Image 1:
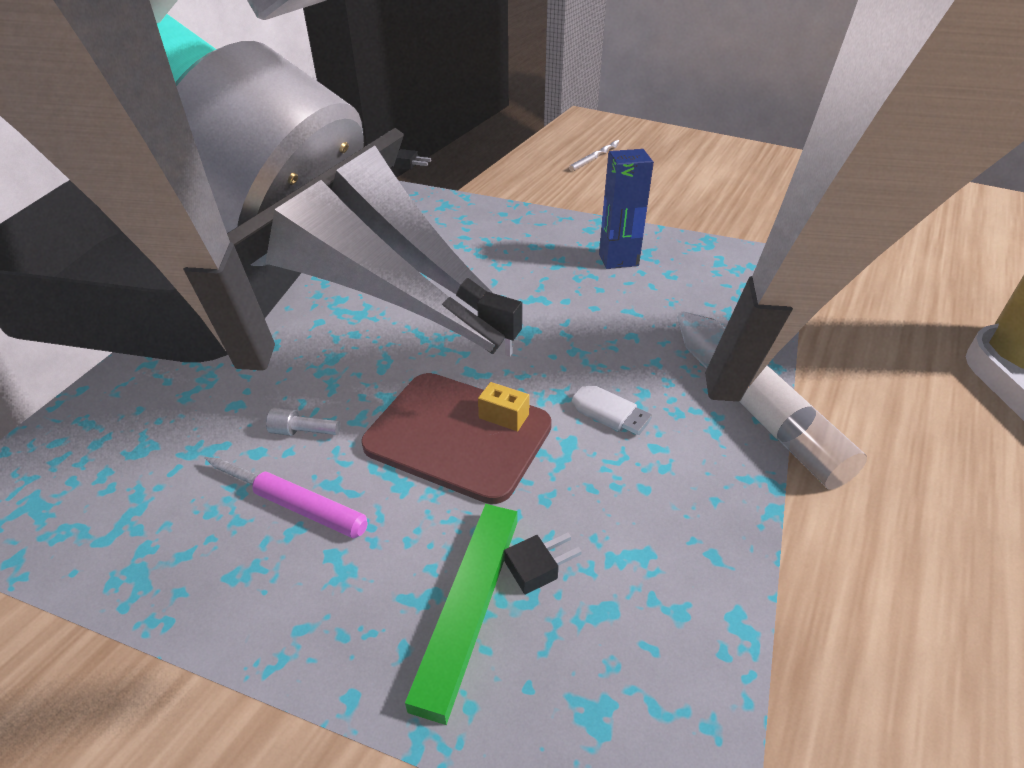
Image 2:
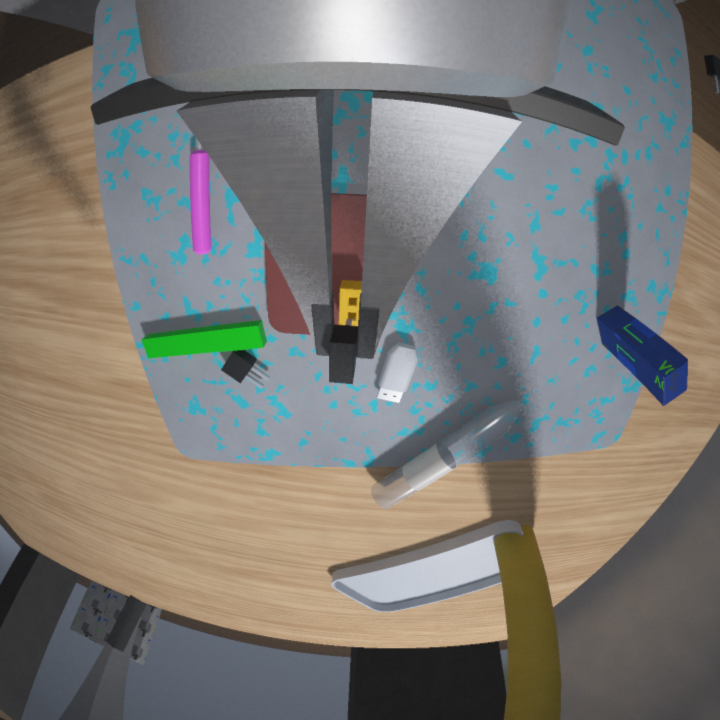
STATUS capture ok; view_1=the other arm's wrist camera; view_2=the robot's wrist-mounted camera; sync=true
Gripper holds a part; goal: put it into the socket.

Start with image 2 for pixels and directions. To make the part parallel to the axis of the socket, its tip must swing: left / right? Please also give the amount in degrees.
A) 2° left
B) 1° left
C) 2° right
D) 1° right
A

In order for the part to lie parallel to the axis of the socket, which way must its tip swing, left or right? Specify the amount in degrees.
Left, 2°
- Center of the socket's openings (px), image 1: (503, 395)
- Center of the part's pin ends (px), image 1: (500, 351)
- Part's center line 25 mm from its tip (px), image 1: (499, 308)
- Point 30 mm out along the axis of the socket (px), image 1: (502, 347)
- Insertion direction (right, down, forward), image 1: [0.00, 0.75, 0.67]
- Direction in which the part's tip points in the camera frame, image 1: [0.00, 0.72, 0.70]
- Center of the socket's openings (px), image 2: (352, 308)
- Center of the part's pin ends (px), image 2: (349, 329)
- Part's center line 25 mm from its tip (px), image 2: (342, 359)
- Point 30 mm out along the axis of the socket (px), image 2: (348, 335)
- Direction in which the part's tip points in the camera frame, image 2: [0.07, -0.50, 0.86]
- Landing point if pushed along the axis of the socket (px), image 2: (352, 307)
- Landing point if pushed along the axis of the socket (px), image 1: (501, 395)
